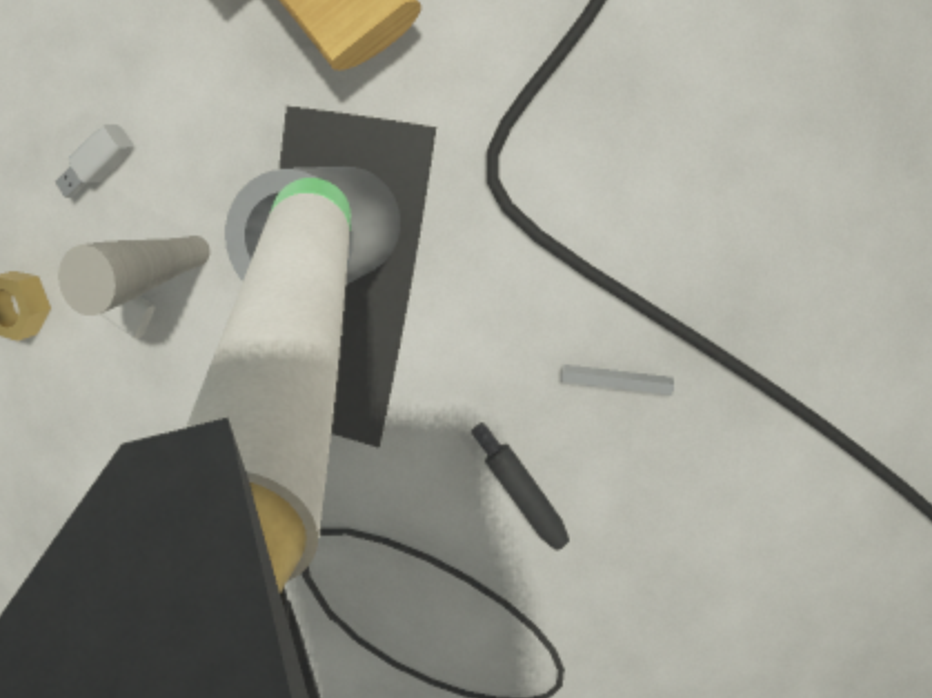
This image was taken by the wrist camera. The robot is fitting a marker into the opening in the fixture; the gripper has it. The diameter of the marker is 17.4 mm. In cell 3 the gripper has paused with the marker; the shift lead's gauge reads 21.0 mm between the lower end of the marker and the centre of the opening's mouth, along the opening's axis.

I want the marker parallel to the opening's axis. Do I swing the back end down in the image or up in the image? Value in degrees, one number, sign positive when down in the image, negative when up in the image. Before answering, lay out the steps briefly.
Leading end at (311, 214)
50 mm back along its center line: (288, 315)
If it were straight, that would be at (203, 238)
The difference has a component of 95.3 px down in the image
At about 6.25 px/mm, that's 95.3 / 6.25 = 15.2 mm
Its back end leans asin(15.2 / 50) = 18° that way, so its leading end points up in the image
Answer: -18
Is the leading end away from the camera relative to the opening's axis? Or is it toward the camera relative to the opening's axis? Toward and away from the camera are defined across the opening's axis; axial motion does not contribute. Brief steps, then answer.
Leading end at (311, 214), opening at (286, 238)
Gap along the axis ≈ 21.0 mm
Pushed straight in, it lands at (341, 207)
Its miss has a component of 60.5 px toward the camera
Scale that way ≈ 3.68 px/mm
Offset = 60.5 / 3.68 = 16.4 mm
Answer: Toward
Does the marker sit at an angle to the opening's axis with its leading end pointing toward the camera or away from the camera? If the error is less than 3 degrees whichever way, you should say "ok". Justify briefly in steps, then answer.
Leading end at (311, 214)
50 mm back along its center line: (288, 315)
If it were straight, that would be at (203, 238)
The difference has a component of 53.4 px toward the camera
At about 5.58 px/mm, that's 53.4 / 5.58 = 9.6 mm
Its back end leans asin(9.6 / 50) = 11° that way, so its leading end points away from the camera
Answer: Away
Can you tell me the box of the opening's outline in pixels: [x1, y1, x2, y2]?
[244, 191, 330, 283]
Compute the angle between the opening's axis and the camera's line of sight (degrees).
23 degrees
